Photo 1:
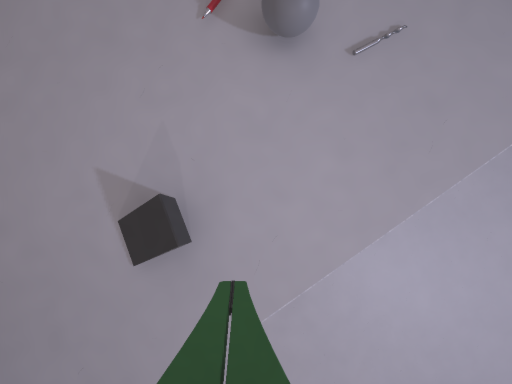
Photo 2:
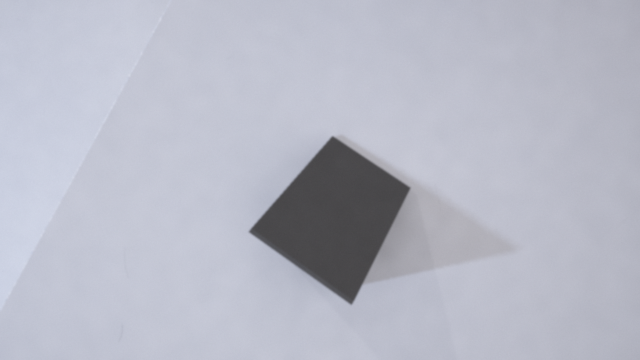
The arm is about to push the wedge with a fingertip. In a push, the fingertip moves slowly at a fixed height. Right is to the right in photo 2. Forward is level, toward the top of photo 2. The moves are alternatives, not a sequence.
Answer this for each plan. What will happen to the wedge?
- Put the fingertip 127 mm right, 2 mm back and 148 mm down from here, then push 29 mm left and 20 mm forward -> It slides, and turns clockwise by about 30° (seen from above).
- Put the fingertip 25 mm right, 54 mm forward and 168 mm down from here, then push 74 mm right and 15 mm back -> It slides, and turns clockwise by about 30° (seen from above).
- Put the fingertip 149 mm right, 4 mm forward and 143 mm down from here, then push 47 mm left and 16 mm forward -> It slides, and turns clockwise by about 15° (seen from above).
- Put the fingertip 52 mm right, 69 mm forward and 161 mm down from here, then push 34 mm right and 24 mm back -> It slides, and turns clockwise by about 15° (seen from above).
